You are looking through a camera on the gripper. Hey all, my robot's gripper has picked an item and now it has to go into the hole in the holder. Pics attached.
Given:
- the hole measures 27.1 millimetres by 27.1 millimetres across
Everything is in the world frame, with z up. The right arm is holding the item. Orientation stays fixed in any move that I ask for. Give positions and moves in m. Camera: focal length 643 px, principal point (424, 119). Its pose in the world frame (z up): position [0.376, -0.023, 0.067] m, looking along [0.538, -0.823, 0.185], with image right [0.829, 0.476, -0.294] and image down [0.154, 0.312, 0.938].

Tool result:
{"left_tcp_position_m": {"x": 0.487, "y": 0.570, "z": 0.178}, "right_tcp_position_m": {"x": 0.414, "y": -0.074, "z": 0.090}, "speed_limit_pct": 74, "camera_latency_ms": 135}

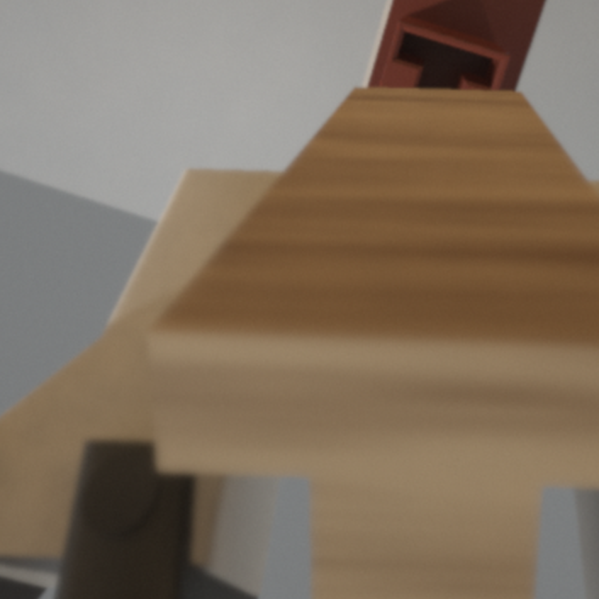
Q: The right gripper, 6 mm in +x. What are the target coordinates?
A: {"x": 0.420, "y": -0.074, "z": 0.090}
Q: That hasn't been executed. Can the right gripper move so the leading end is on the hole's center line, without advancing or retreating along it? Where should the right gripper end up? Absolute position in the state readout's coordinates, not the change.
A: {"x": 0.414, "y": -0.074, "z": 0.088}
